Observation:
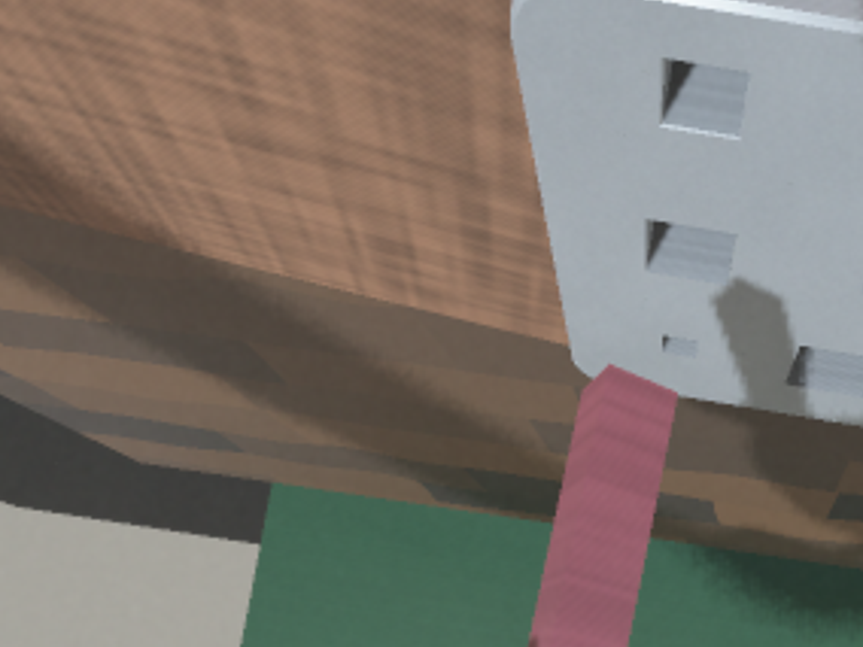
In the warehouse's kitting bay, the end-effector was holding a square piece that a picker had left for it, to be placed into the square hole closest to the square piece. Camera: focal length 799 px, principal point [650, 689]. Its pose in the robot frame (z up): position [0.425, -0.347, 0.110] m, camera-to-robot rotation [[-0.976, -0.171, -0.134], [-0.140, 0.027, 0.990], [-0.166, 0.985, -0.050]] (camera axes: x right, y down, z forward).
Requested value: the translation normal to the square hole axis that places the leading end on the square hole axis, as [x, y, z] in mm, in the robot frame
[-3.2, -0.1, 0.0]

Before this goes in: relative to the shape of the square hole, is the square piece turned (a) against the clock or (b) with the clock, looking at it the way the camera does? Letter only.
b

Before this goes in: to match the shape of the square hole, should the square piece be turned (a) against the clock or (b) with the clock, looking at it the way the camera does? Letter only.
a

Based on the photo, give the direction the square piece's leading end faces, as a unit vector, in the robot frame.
[-0.03, 0.04, -1.00]

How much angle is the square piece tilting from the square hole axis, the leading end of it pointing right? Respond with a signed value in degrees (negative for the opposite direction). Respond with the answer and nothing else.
+2

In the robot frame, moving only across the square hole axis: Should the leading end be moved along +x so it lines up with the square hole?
No

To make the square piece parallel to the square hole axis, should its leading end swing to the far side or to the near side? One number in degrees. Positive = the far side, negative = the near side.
-2

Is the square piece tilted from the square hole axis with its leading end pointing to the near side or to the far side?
Far side

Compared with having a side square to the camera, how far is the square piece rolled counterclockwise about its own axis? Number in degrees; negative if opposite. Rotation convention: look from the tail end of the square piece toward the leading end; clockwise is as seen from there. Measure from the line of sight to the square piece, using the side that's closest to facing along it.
-19
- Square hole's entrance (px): [703, 101]
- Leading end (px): [629, 391]
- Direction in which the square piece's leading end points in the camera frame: [0.19, -0.98, 0.10]
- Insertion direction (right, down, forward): [0.17, -0.98, 0.05]

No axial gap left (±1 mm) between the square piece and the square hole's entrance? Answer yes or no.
No
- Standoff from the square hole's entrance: 42.0 mm
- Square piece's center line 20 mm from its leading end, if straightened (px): [603, 536]
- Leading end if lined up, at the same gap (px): [652, 396]
